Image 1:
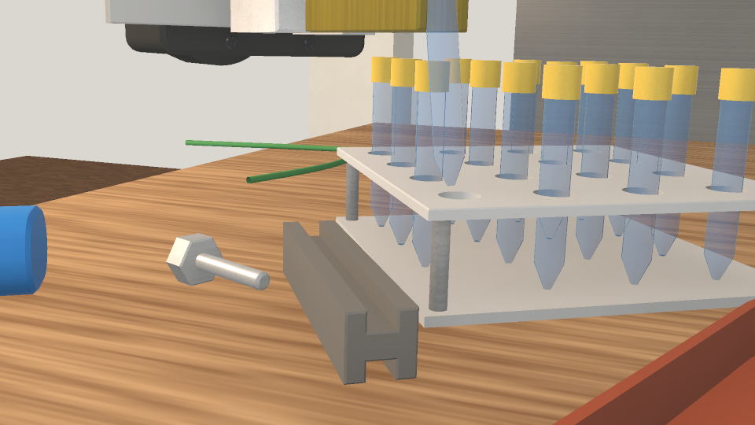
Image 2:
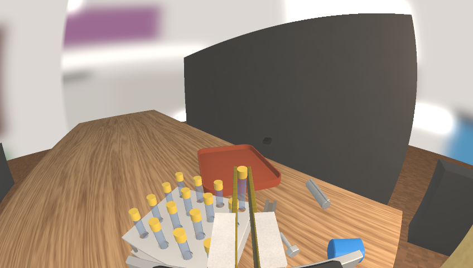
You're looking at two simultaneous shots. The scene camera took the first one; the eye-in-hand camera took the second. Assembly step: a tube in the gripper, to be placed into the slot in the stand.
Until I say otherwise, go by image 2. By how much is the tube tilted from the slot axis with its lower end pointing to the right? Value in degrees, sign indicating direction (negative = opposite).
-1
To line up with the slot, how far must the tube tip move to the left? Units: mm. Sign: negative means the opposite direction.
0
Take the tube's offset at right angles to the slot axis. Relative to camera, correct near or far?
Far
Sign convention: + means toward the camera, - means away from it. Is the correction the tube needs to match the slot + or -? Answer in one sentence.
The correction is -.
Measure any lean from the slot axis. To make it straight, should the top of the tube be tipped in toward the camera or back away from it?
It should be tipped 9 degrees back away from the camera.
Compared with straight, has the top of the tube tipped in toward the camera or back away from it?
It has tipped 9 degrees in toward the camera.
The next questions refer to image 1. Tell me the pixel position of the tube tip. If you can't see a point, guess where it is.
[450, 185]
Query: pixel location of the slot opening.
[459, 195]
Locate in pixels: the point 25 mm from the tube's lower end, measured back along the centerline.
[445, 96]
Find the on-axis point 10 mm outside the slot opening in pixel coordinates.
[461, 159]
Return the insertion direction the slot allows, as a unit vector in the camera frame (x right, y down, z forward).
[-0.02, 0.98, 0.21]
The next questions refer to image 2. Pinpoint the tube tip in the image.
[241, 210]
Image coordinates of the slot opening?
[241, 209]
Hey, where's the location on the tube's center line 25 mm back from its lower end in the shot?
[241, 196]
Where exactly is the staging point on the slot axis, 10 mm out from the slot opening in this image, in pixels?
[241, 203]
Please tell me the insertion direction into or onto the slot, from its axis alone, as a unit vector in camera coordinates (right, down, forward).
[0.01, 0.96, 0.28]
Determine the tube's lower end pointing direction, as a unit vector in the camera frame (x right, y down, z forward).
[0.00, 0.91, 0.42]
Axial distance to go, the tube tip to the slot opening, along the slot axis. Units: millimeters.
2 mm
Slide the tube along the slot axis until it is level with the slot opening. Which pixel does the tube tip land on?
[240, 211]
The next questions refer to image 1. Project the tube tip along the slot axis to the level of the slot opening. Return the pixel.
[450, 192]
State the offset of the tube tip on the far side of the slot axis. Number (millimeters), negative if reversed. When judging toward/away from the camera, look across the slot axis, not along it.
4
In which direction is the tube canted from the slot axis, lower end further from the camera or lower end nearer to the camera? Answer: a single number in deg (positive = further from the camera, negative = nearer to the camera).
-6
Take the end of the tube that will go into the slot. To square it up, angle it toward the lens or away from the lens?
Away from the lens
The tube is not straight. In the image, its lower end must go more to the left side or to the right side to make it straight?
left
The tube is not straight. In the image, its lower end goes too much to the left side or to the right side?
right
